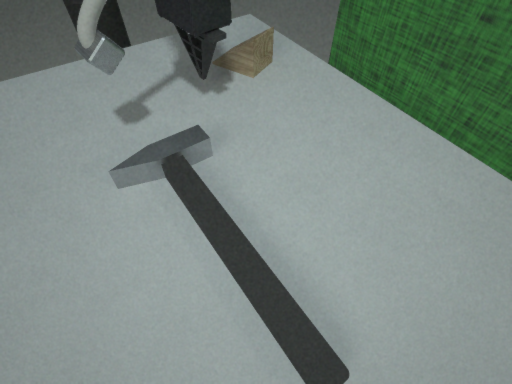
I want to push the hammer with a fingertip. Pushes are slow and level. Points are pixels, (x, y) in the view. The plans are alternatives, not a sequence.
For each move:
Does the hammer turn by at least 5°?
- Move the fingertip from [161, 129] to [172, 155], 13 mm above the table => No
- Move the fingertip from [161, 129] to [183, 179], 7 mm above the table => No
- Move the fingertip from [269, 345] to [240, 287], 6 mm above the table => No
